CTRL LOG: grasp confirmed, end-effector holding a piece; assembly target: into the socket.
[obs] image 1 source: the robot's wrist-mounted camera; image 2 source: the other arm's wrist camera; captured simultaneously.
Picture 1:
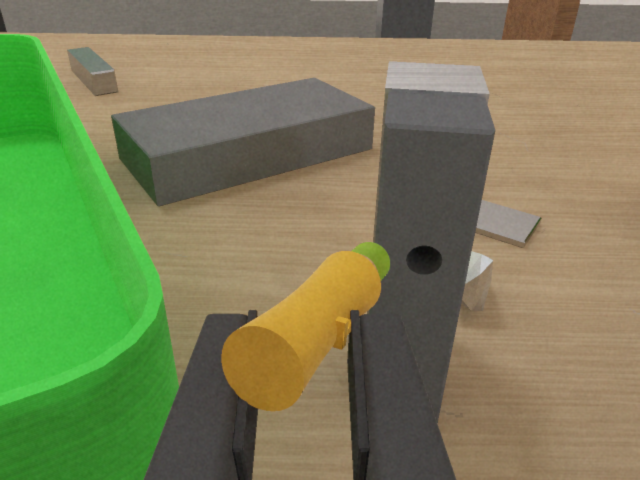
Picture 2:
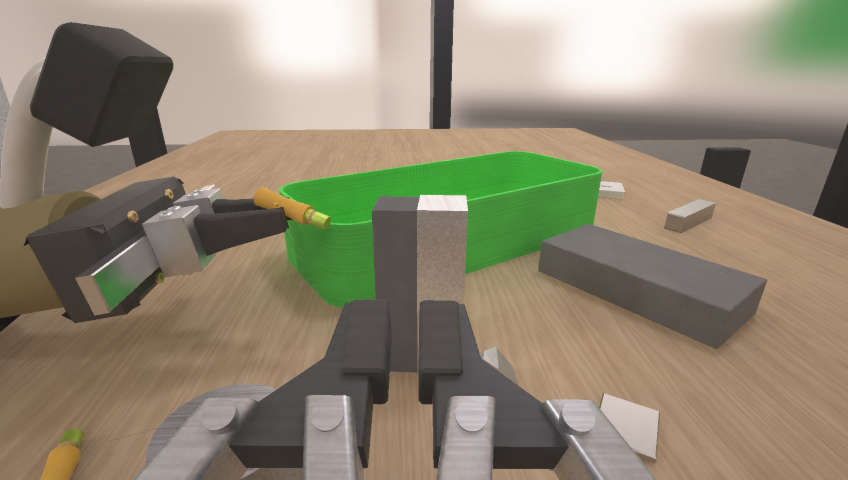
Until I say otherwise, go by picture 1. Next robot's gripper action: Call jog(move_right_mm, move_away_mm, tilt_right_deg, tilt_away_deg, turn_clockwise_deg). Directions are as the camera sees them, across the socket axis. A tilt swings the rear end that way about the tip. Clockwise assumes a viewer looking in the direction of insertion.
jog(9.4, 16.1, 14, 16, 0)
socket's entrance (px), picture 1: (424,260)
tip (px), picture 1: (370,261)
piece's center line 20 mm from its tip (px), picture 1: (322,309)
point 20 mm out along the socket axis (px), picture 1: (425,325)
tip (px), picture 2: (327,223)
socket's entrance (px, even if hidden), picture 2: (377,265)
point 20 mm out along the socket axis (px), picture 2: (333,263)
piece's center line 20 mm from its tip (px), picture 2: (289,208)
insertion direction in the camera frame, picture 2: [1.00, 0.03, -0.05]
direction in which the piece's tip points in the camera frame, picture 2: [0.92, 0.36, -0.18]
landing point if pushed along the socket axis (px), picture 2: (379,224)
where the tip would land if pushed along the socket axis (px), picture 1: (379,189)
